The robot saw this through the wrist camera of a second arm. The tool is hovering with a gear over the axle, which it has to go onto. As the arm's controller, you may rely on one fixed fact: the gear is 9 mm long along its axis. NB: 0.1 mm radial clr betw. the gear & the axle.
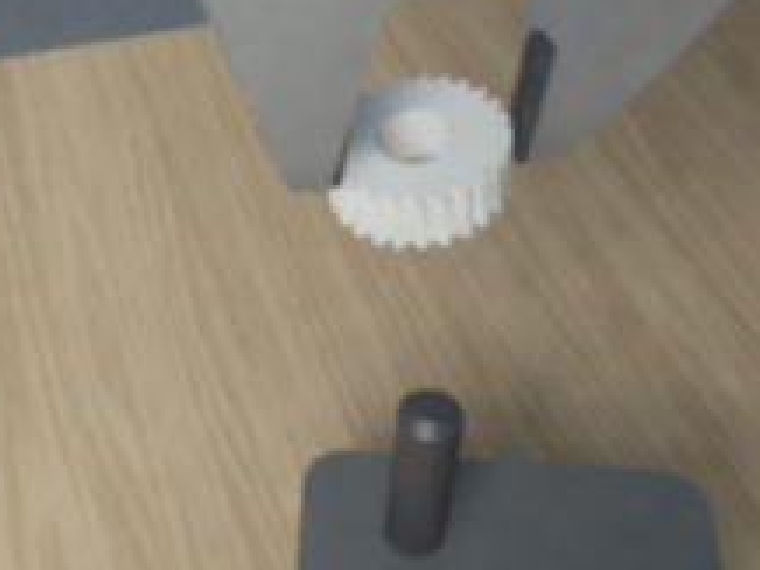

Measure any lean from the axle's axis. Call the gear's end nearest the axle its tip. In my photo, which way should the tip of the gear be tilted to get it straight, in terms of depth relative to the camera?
Toward the camera
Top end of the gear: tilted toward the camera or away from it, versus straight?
Toward
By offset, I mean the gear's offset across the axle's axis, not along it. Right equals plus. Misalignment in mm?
-5.9 mm
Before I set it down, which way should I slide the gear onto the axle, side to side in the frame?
Right
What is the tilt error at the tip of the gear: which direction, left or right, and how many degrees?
Right, 8.7°
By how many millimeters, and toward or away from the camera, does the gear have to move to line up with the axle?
10.9 mm toward the camera.
